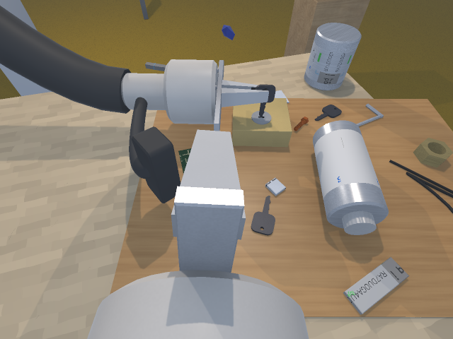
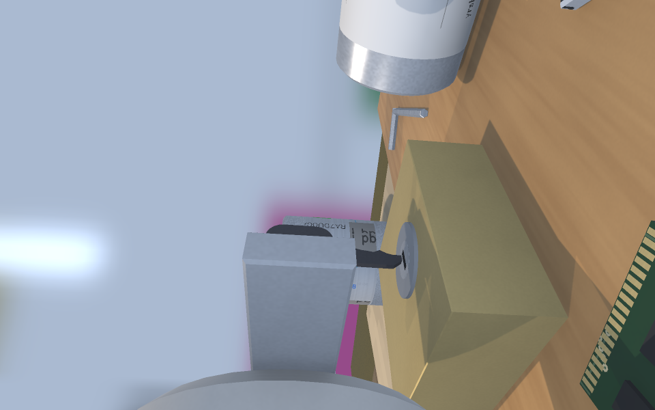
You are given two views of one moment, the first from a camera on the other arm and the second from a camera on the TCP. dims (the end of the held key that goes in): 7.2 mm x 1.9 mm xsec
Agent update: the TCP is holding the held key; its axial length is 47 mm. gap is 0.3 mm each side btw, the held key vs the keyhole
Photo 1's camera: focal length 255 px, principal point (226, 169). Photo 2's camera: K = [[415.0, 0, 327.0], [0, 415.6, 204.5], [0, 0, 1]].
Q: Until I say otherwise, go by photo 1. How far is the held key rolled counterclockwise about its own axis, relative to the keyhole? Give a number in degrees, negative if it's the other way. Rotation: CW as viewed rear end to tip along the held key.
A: 0

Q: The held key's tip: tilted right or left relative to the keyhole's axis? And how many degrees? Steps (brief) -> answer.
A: Tip at (261, 116)
30 mm back along its center line: (264, 97)
If it were straight, that would be at (264, 97)
The difference has a component of 0.2 px right
At about 0.83 px/mm, that's 0.2 / 0.83 = 0.2 mm
Its rear end leans asin(0.2 / 30) = 0° that way
So: 0 degrees
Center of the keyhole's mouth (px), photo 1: (261, 117)
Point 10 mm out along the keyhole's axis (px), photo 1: (262, 111)
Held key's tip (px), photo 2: (401, 259)
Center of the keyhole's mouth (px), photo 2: (404, 259)
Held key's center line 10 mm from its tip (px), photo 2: (372, 257)
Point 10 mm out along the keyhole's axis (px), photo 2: (375, 258)
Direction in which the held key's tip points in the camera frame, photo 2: [1.00, 0.07, 0.05]
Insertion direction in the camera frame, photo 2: [1.00, 0.06, 0.05]
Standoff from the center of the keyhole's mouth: 1.1 mm
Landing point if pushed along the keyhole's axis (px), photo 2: (404, 259)
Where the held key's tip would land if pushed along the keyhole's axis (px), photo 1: (261, 117)
